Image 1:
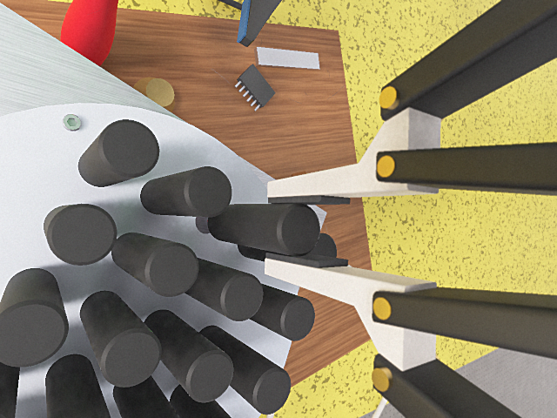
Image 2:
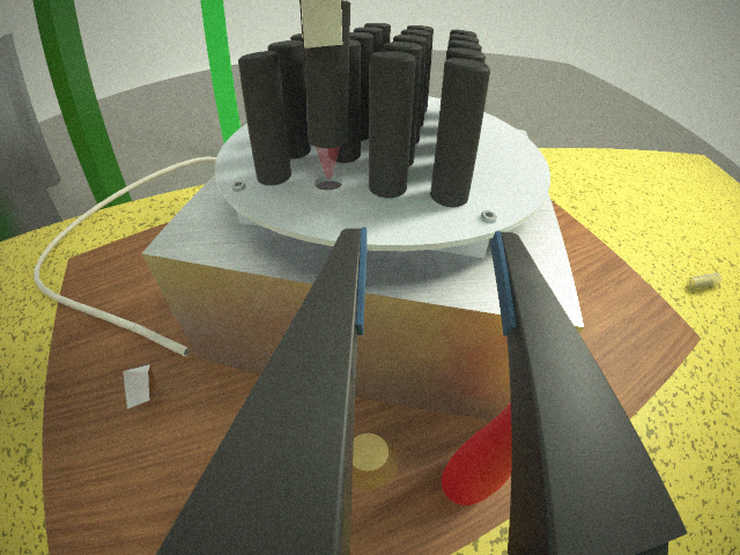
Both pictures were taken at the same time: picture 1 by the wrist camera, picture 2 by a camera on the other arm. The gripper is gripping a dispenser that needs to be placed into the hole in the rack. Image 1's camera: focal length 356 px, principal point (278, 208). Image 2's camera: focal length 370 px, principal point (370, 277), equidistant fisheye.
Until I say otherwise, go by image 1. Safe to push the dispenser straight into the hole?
Yes. It's lined up and straight, so slide it straight in.
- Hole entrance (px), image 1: (207, 221)
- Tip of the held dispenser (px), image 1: (209, 221)
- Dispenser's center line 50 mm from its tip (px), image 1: (259, 226)
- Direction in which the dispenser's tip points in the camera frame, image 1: [-0.53, -0.01, 0.85]
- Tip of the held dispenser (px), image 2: (328, 178)
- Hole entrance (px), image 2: (328, 182)
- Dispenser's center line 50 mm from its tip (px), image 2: (327, 67)
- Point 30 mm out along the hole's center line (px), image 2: (324, 120)
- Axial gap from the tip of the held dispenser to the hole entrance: 2 mm
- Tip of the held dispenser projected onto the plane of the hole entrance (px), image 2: (328, 182)
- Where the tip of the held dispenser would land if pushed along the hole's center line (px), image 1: (207, 220)
